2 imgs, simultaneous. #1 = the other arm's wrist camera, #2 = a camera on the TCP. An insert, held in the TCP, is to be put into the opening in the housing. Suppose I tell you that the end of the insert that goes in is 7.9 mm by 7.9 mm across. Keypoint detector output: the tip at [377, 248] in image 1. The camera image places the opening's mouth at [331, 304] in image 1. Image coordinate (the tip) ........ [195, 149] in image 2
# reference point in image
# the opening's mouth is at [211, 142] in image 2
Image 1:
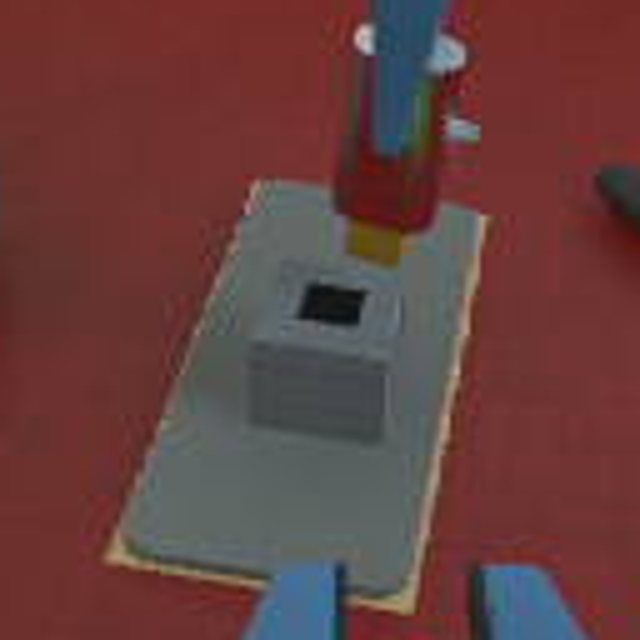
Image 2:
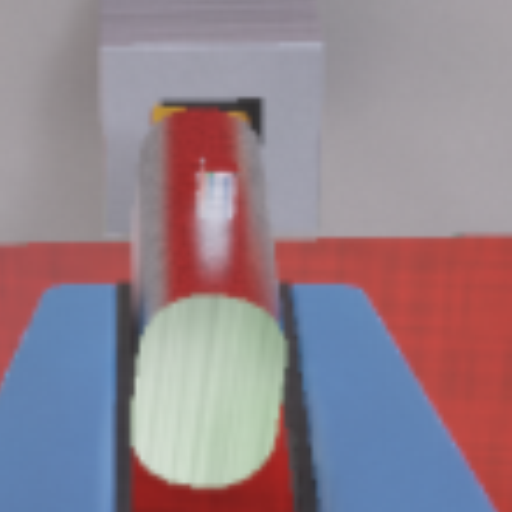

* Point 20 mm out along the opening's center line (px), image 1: [337, 193]
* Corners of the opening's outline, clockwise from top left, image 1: [307, 282], [367, 290], [356, 328], [295, 319]
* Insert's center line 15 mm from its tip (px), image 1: [391, 162]
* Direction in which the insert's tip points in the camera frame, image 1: [-0.12, 0.83, 0.54]
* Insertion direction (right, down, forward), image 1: [-0.05, 0.84, 0.54]
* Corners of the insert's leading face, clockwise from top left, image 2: [152, 103], [247, 111], [236, 194], [143, 187]
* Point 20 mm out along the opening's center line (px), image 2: [222, 279]
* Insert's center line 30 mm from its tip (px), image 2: [206, 358]
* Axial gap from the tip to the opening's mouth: 10.1 mm
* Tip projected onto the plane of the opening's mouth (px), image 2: [191, 86]
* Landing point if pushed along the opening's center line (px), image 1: [373, 302]
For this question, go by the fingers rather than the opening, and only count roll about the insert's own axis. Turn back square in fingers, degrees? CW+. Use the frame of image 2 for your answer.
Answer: -5°
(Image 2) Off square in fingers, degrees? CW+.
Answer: +5°
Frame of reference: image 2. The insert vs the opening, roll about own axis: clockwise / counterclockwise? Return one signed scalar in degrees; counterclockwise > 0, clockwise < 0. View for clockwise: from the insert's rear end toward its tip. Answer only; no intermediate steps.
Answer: -6
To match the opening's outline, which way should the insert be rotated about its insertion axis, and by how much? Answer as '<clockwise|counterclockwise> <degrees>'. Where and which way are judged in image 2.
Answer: counterclockwise 6
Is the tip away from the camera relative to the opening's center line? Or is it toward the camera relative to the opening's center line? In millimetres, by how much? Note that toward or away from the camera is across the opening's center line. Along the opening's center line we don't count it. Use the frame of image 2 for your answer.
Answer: Toward, 6.0 mm
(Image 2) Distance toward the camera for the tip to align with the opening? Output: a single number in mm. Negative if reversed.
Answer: -6.0
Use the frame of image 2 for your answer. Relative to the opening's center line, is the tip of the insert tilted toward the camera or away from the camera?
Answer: Away
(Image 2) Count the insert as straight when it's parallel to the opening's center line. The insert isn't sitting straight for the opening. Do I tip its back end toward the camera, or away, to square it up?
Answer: Away
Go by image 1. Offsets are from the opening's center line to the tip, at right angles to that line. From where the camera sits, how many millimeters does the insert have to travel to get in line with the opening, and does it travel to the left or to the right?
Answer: 6.1 mm, to the left
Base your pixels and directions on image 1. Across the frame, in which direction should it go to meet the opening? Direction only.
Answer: left
